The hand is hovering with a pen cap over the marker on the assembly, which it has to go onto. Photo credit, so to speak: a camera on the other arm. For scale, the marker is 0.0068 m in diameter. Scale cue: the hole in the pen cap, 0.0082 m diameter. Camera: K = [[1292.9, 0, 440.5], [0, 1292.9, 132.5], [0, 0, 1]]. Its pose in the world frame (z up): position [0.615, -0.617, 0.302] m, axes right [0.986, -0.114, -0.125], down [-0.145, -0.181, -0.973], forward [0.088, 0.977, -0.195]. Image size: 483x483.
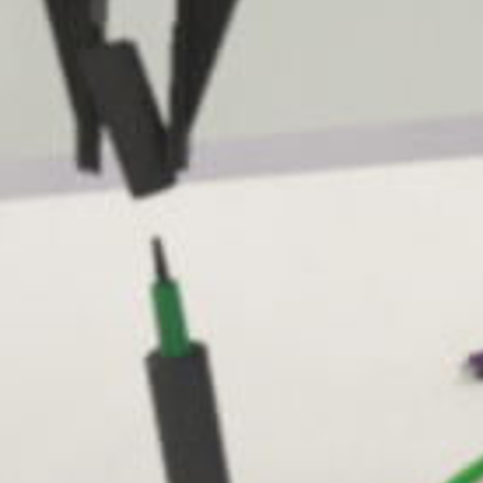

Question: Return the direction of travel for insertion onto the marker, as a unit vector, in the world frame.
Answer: [0.00, 0.00, -1.00]

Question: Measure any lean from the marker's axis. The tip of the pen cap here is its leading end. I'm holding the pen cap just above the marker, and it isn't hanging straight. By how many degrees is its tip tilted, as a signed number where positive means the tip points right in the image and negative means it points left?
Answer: 10°

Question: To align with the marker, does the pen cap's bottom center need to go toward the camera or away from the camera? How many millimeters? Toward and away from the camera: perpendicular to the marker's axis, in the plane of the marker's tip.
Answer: Unclear from this view: probably between 9.0 mm toward and 5.0 mm away. A closer look or another angle would help.

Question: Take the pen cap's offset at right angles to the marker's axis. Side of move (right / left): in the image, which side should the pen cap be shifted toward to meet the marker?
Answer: Left

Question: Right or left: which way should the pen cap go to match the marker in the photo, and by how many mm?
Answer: Left, 1.6 mm

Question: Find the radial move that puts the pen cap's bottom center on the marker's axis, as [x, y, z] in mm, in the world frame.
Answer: [-1.7, 0.3, 0.0]

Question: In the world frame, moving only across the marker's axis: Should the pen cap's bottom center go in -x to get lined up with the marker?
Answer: yes

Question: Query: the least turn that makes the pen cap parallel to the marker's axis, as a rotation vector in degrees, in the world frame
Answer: [2, 10, 0]

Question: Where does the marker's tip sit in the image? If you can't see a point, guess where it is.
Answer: (155, 237)

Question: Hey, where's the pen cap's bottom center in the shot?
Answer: (155, 191)

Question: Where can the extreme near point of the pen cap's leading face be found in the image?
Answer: (155, 195)

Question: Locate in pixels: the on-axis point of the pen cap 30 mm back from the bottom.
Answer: (106, 58)

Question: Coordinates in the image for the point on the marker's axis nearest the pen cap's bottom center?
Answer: (147, 192)

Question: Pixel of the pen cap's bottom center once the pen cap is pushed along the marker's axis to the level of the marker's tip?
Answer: (163, 236)

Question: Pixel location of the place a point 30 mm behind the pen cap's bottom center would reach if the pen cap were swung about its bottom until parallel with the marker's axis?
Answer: (131, 53)
